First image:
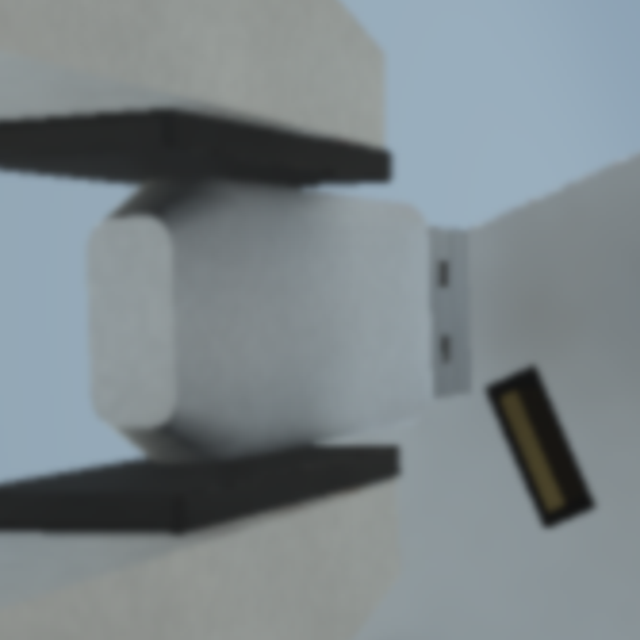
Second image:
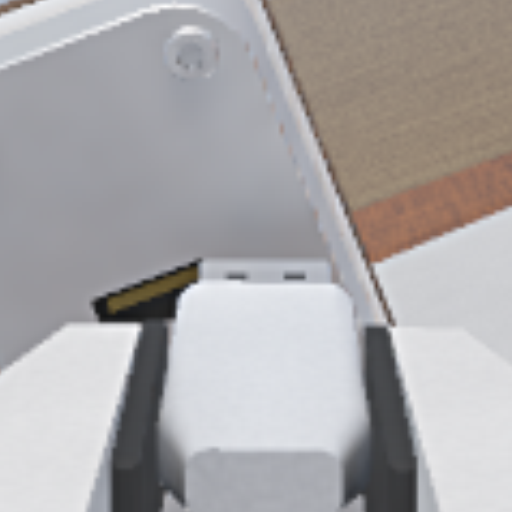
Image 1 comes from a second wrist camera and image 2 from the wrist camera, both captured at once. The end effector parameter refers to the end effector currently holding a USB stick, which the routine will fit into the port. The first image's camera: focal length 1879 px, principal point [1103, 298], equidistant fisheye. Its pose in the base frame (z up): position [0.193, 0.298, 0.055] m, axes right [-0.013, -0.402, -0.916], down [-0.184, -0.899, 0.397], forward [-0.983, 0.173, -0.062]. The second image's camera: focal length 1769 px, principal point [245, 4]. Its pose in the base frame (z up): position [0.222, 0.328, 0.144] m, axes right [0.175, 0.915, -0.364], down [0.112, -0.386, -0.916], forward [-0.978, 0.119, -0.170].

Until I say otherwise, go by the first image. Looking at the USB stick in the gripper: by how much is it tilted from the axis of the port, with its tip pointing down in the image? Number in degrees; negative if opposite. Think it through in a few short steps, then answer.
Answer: Tip at [441, 311]
30 mm back along its center line: [273, 317]
If it were straight, that would be at [300, 312]
The difference has a component of 4.9 px down in the image
At about 17.2 px/mm, that's 4.9 / 17.2 = 0.3 mm
Its rear end leans asin(0.3 / 30) = 1° that way, so its tip points up in the image
Answer: -1

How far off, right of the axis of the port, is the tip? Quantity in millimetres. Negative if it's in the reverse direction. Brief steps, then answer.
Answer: Tip at [441, 311], port at [539, 447]
Gap along the axis ≈ 8.8 mm
Pushed straight in, it lands at [473, 311]
Its miss has a component of 65.4 px left
Scale that way ≈ 12.23 px/mm
Offset = 65.4 / 12.23 = 5.3 mm
Answer: -5.3

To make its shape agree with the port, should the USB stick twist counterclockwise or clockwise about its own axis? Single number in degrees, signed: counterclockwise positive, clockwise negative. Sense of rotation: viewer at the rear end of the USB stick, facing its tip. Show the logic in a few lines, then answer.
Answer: Across its tip, its midline runs from [439, 230] to [444, 393]
Matched to the port, that would run from [412, 237] to [472, 387]
So it's rolled about 22° clockwise
Answer: 22

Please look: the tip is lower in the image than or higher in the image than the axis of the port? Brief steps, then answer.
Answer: Tip at [441, 311], port at [539, 447]
Gap along the axis ≈ 8.8 mm
Pushed straight in, it lands at [473, 311]
Its miss has a component of 135.3 px up in the image
Scale that way ≈ 12.83 px/mm
Offset = 135.3 / 12.83 = 10.5 mm
Answer: higher

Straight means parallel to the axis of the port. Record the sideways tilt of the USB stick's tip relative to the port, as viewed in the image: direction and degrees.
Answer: Right, 3°

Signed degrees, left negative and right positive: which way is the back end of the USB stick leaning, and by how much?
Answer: -3°
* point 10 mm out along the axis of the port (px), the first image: [508, 457]
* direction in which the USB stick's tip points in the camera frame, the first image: [-0.01, 0.00, 1.00]
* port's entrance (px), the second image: [156, 300]
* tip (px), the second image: [265, 283]
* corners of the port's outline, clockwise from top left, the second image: [89, 300], [205, 257], [223, 300], [108, 343]
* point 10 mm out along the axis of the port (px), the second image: [150, 337]
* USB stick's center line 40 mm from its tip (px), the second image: [264, 442]
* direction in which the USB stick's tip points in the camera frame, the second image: [0.01, -0.13, 0.99]
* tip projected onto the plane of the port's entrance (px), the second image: [264, 252]

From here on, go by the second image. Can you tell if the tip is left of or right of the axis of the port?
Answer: right

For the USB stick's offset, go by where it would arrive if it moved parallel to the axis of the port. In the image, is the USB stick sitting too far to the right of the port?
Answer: Yes
